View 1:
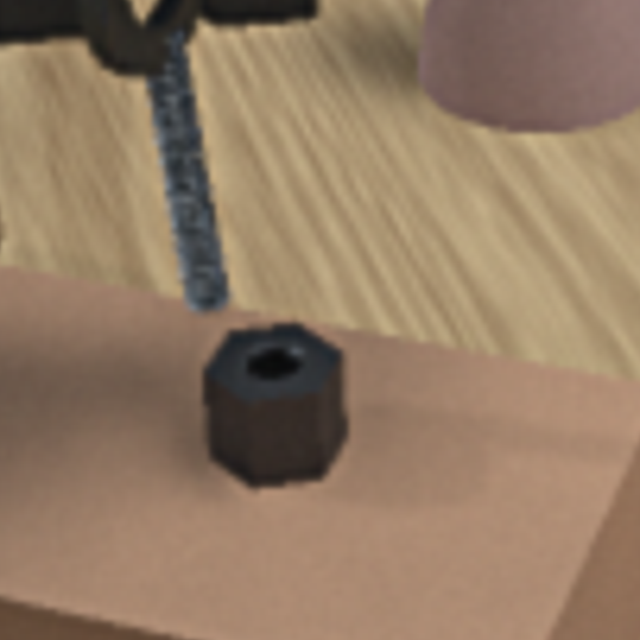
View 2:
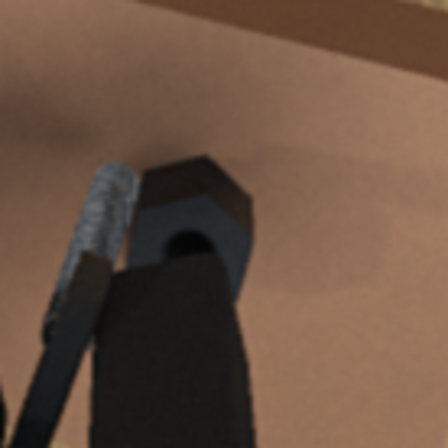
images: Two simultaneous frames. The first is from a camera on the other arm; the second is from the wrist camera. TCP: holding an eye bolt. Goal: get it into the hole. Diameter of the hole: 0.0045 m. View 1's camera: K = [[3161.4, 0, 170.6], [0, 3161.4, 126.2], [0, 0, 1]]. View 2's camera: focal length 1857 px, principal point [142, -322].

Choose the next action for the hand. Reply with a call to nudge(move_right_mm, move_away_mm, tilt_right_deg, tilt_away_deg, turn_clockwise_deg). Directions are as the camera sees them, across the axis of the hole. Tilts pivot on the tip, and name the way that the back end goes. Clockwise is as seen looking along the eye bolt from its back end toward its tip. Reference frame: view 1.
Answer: nudge(5.0, -8.0, 5, 0, 0)
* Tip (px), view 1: [208, 302]
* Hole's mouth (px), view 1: [272, 360]
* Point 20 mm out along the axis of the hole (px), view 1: [260, 155]
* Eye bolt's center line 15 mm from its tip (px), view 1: [182, 154]
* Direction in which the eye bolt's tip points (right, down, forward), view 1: [0.15, 0.84, 0.52]
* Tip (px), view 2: [116, 182]
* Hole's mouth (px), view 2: [189, 257]
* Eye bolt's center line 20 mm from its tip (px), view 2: [80, 292]
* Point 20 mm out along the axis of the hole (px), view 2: [186, 372]
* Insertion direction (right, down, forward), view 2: [0.04, -0.13, 0.99]
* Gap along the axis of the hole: 1 mm
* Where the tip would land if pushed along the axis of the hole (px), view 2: [116, 178]
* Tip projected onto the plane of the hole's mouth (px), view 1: [209, 309]
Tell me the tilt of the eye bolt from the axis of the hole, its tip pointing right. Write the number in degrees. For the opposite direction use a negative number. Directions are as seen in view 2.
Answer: 4.7
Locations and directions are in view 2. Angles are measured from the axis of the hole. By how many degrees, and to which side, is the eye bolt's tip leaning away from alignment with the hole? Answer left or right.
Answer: 4.7 degrees, right
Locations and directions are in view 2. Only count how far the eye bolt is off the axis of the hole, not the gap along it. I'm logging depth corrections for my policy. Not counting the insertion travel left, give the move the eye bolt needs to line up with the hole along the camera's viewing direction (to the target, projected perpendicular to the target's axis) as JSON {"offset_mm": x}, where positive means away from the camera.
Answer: {"offset_mm": 7}
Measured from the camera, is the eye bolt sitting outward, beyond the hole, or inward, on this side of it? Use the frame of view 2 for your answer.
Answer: Inward
